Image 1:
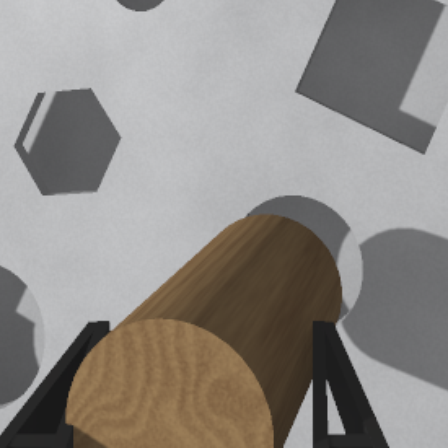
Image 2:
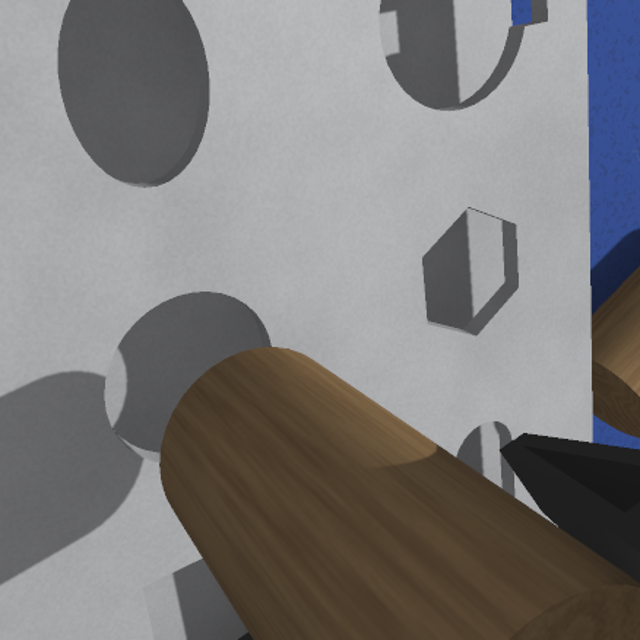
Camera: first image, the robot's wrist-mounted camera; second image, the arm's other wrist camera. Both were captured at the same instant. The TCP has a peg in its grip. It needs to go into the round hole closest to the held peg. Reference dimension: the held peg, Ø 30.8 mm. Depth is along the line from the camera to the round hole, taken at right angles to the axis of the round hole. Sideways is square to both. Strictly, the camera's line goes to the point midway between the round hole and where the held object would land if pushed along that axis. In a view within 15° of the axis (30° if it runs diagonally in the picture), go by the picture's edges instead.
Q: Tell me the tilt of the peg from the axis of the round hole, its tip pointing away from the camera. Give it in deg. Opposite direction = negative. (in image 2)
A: 3
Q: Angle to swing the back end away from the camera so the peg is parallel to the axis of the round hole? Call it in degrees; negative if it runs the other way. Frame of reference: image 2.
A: 3
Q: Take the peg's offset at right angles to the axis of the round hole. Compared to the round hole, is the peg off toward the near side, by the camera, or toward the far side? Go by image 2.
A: Toward the far side, 1 mm.
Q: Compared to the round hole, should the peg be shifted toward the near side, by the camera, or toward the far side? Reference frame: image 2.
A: Toward the near side, 1 mm.
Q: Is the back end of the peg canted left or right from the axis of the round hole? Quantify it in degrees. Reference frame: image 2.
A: 0°
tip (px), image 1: [269, 289]
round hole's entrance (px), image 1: [294, 266]
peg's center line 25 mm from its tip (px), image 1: [234, 337]
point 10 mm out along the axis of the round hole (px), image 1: [284, 277]
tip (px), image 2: [256, 444]
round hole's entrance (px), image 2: [193, 379]
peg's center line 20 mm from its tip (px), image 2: [324, 515]
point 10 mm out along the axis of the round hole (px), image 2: [216, 403]
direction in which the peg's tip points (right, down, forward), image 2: [-0.40, -0.15, 0.91]
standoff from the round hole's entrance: 23 mm
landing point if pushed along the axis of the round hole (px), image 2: [196, 382]
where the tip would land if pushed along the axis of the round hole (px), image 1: [294, 261]
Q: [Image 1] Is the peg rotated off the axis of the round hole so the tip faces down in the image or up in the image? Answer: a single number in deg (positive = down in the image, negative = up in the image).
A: -3
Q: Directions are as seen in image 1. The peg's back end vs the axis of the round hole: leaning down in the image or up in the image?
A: down
